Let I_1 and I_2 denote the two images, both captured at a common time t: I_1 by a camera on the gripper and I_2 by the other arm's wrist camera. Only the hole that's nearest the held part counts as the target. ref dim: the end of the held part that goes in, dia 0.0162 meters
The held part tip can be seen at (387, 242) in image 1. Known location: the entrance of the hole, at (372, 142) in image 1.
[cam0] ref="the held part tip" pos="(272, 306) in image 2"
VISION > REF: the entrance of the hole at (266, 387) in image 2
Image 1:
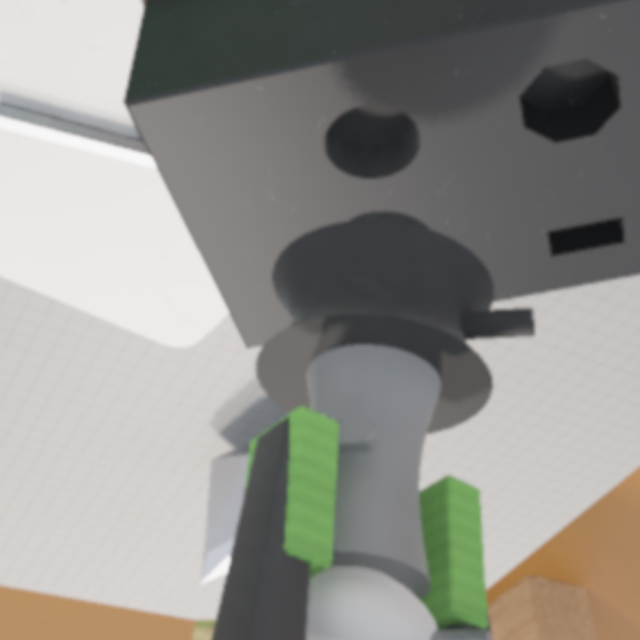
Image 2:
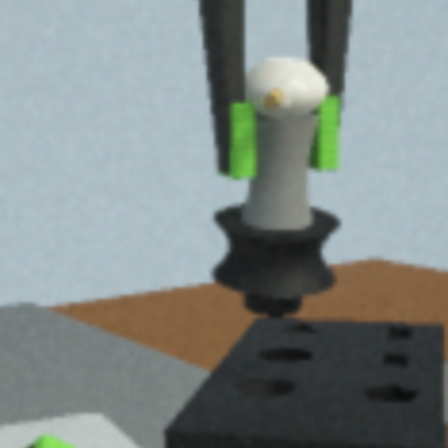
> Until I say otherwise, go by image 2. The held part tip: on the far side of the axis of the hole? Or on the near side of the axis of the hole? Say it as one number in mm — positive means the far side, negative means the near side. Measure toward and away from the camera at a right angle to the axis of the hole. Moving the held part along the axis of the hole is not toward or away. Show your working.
Image 2: tip at (272, 306), hole at (266, 387)
Image 1: tip at (387, 242), hole at (372, 142)
Let g be the gap along the axis, d the offset away from image 2's camera, and s the offset to the right in image 2
s ≈ 1.7 mm
In image 2 it looks 21.6 mm out along the axis: 0.96 g + 0.29 d = 21.6
In image 1 it looks 1.2 mm across the axis (right is positive): 0.94 d + 0.33 s = 1.2
Solving: g = 22.3 mm, d = 0.7 mm
=> 0.7

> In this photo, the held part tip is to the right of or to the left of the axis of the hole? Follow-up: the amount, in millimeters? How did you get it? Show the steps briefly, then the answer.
Tip at (272, 306), hole at (266, 387)
Gap along the axis ≈ 22.4 mm
Pushed straight in, it lands at (272, 386)
Its miss has a component of 6.4 px right
Scale that way ≈ 3.67 px/mm
Offset = 6.4 / 3.67 = 1.7 mm
=> 1.7 mm right

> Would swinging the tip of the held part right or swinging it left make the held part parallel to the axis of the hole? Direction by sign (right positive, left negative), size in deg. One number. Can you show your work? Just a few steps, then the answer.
Tip at (272, 306)
50 mm back along its center line: (281, 122)
If it were straight, that would be at (270, 119)
The difference has a component of 10.6 px right
At about 3.9 px/mm, that's 10.6 / 3.9 = 2.7 mm
Its rear end leans asin(2.7 / 50) = 3° that way, so its tip points left
=> 3

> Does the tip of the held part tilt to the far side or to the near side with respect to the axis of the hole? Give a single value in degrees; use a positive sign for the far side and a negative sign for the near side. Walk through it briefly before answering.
If it were straight, the held part would be seen about 78° from end-on
It's seen about 68° from end-on
Its rear end leans 78 - 68 = 10° to the near side, so its tip points to the far side
=> 10
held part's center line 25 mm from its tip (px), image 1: (373, 385)
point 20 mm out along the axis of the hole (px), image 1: (378, 225)
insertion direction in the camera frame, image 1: [-0.07, -0.67, 0.74]
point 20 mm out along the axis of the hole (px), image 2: (265, 315)
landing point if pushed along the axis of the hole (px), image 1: (379, 148)
